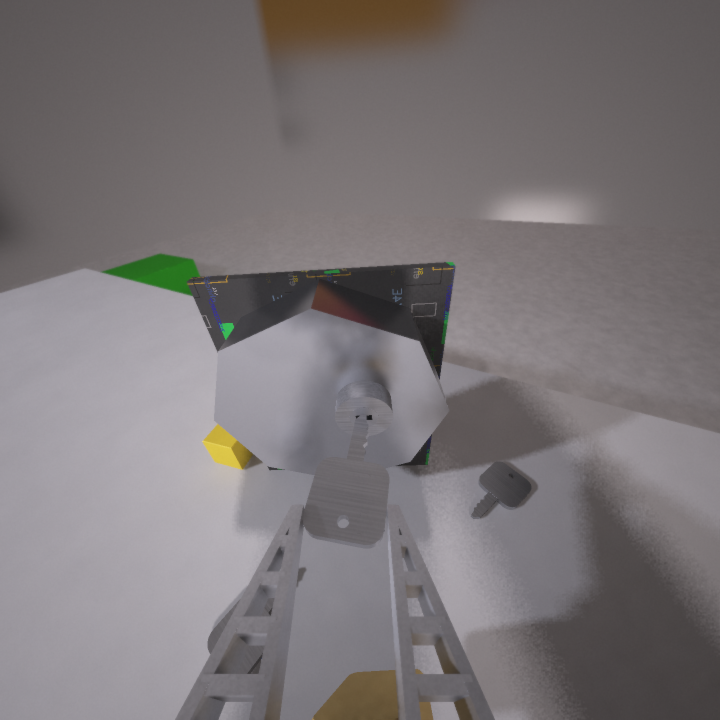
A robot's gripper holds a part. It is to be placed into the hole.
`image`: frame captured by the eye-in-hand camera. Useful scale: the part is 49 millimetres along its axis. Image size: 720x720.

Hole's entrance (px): (364, 417)
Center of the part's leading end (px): (364, 416)
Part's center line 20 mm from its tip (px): (356, 458)
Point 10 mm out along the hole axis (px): (364, 436)
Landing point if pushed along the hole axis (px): (364, 415)
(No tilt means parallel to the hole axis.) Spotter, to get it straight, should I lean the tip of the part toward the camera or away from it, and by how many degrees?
Away from the camera, 6°
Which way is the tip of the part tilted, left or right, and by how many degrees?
Right, 10 degrees
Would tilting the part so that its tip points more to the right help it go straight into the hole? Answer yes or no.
no
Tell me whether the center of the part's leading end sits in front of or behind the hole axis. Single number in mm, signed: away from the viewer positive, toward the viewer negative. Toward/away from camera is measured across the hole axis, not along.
-1
